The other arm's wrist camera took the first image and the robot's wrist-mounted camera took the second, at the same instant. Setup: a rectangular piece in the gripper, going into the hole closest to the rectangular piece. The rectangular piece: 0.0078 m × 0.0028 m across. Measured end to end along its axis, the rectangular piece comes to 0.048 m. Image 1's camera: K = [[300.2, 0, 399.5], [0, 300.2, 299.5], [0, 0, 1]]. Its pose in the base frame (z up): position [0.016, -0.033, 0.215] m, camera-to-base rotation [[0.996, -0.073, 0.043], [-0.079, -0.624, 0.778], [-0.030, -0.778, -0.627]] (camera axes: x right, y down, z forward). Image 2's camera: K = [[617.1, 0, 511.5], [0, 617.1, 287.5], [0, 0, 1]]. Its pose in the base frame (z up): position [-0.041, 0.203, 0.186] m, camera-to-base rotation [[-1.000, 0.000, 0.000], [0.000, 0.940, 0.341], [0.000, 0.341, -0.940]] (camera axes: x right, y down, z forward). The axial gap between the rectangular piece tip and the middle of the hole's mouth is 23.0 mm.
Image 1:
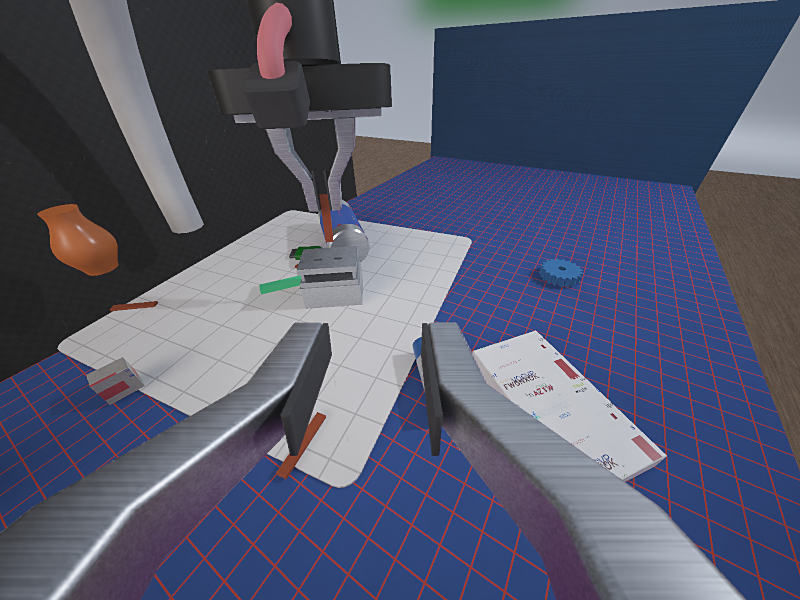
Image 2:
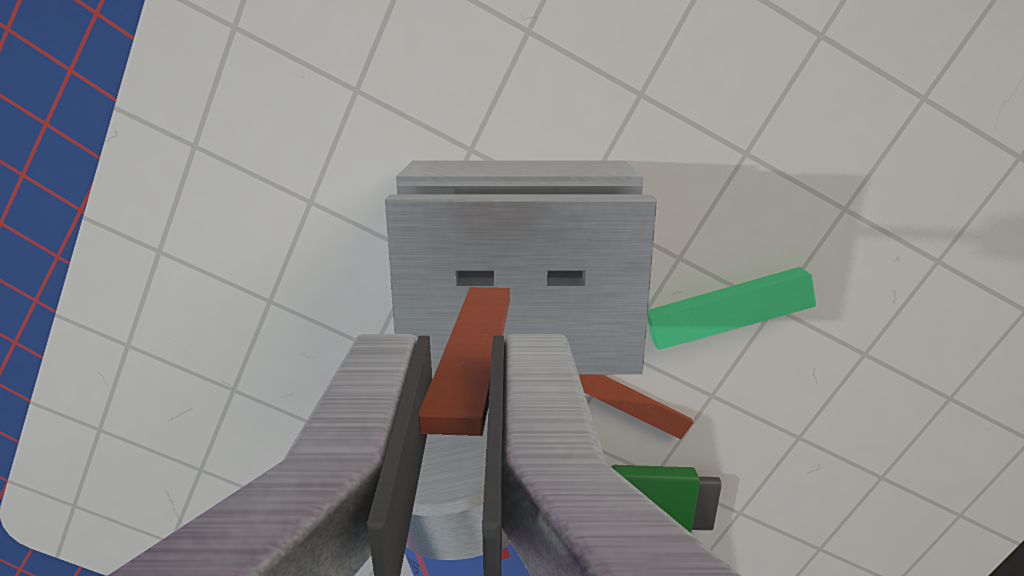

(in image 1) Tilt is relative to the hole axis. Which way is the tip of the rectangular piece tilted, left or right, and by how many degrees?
Left, 4 degrees
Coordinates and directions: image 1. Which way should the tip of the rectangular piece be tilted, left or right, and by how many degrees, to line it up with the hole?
Right, 4 degrees
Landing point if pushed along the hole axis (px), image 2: [493, 258]
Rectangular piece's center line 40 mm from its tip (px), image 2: [459, 394]
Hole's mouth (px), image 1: [338, 258]
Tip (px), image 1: [329, 241]
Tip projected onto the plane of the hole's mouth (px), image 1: [333, 261]
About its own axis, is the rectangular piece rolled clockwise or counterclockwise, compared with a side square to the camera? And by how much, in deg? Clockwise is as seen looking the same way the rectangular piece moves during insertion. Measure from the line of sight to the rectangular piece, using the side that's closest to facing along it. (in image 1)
Unclear from this view: probably between 41° clockwise and 18° counterclockwise. I'd look again from closer, or from another side.
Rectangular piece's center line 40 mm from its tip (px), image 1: [324, 202]
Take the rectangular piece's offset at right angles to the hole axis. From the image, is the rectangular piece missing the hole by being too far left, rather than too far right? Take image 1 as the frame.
Yes
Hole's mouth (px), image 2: [474, 278]
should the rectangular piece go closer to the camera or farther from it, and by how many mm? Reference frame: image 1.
farther from the camera, 3.9 mm
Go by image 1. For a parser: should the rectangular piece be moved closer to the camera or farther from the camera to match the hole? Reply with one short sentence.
It should be moved farther from the camera.
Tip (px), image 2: [490, 293]
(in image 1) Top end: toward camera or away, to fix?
away
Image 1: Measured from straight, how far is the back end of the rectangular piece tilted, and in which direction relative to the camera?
2°, toward the camera
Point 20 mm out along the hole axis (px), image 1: [334, 241]
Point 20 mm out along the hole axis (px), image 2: [469, 310]
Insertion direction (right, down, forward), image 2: [0.00, -0.34, 0.94]
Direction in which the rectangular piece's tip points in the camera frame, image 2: [0.07, -0.33, 0.94]
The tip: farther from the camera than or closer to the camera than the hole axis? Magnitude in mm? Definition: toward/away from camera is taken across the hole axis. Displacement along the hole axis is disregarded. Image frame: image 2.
Closer, 5.3 mm
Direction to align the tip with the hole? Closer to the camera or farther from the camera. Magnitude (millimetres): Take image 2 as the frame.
Farther, 5.3 mm
